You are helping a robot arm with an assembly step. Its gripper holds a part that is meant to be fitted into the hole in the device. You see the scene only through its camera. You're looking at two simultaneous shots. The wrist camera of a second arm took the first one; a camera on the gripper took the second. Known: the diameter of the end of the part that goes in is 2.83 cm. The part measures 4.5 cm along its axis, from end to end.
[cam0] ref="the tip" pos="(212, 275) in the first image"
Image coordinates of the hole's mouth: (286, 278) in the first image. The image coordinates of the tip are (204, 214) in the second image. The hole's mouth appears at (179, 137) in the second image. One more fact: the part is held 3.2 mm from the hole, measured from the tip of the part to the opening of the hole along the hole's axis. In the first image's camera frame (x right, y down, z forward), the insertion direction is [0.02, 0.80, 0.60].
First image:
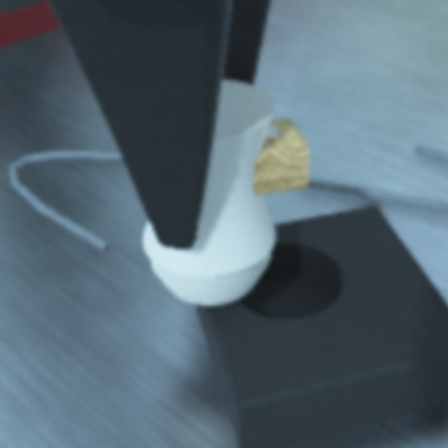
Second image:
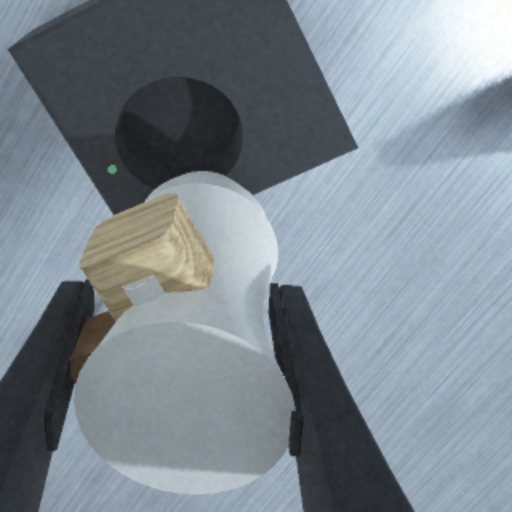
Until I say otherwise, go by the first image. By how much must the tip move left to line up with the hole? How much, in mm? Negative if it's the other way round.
-18.3
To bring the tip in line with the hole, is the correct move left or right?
right
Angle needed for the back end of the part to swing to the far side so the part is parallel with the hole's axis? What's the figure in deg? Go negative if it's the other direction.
-4
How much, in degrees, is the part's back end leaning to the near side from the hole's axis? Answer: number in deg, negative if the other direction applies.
-4
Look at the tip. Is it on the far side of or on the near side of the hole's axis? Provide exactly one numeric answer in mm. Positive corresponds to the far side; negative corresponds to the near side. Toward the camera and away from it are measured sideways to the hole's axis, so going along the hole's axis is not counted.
-1.5
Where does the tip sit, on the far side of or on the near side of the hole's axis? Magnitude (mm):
1.5 mm to the near side
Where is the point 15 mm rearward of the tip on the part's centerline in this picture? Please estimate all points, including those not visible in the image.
(208, 225)
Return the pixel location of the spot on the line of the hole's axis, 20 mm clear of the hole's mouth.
(286, 214)
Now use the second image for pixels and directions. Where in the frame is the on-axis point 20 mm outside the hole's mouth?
(173, 187)
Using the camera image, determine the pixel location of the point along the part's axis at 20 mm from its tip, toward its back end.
(197, 280)
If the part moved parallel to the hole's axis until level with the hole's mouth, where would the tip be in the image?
(204, 206)
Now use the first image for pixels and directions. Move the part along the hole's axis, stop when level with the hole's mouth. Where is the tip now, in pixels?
(212, 285)
